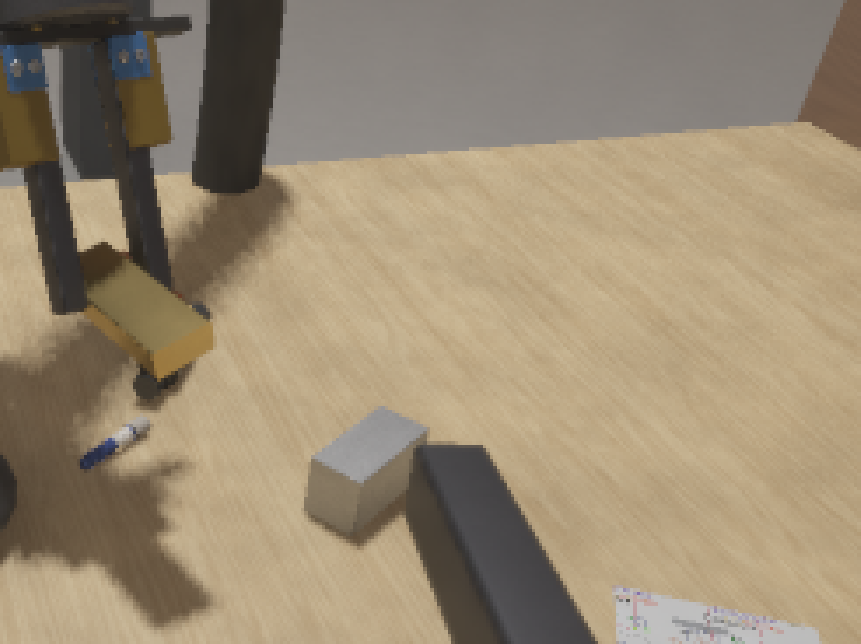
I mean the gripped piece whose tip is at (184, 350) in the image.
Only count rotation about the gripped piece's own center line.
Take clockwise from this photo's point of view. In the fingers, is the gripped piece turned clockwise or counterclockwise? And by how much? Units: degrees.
17 degrees counterclockwise
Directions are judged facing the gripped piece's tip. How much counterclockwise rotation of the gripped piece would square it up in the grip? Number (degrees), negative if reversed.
-17
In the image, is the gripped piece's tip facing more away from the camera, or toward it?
toward
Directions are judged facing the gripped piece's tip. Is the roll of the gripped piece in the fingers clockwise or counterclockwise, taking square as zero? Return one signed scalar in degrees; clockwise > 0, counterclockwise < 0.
-17
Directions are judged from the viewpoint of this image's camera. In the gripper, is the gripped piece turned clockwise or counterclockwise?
counterclockwise
